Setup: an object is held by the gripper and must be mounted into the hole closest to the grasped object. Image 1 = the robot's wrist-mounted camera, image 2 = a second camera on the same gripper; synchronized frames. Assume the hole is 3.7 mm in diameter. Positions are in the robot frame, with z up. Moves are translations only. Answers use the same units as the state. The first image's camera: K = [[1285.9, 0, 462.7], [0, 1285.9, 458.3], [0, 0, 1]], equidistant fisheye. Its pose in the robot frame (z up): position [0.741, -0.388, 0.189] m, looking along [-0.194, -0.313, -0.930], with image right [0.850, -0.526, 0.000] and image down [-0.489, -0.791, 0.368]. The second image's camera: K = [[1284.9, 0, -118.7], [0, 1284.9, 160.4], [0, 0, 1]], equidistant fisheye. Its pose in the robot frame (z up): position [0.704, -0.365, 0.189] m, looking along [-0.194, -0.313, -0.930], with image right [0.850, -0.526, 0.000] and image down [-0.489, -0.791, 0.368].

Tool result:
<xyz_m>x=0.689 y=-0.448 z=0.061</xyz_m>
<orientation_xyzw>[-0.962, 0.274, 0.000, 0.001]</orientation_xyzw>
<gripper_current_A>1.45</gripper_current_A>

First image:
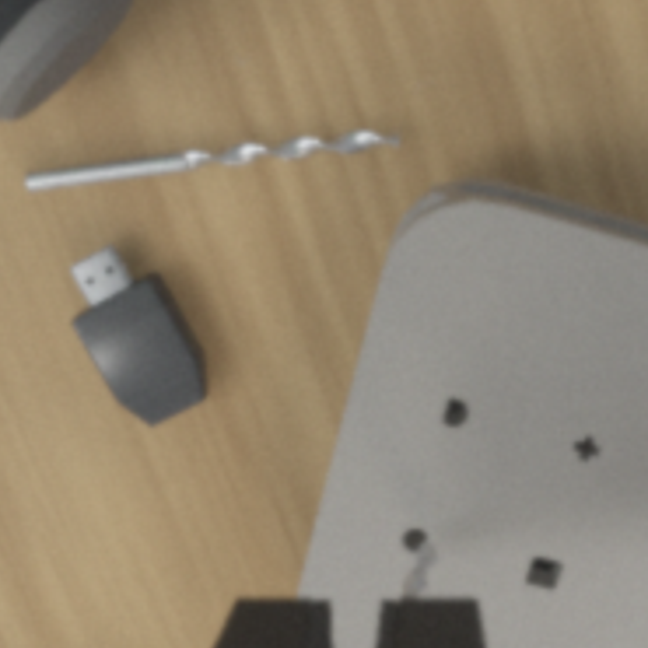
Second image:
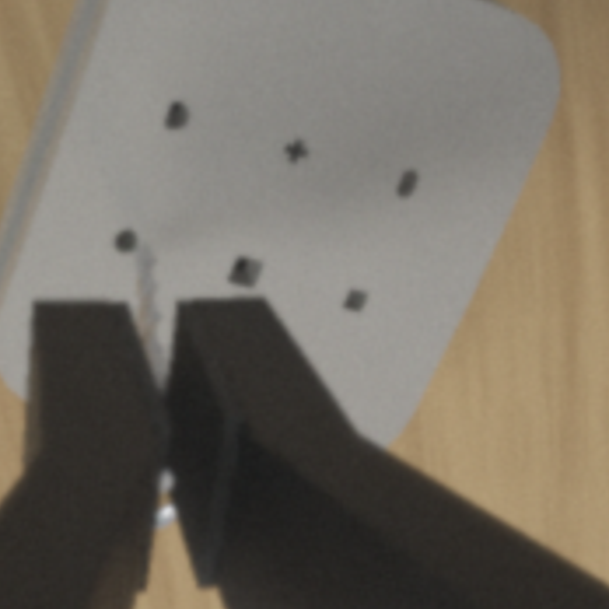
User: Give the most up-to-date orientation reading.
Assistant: [-0.962, 0.274, 0.000, 0.001]

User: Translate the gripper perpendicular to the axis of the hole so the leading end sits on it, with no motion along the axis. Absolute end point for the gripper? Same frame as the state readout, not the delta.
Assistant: x=0.687 y=-0.447 z=0.061
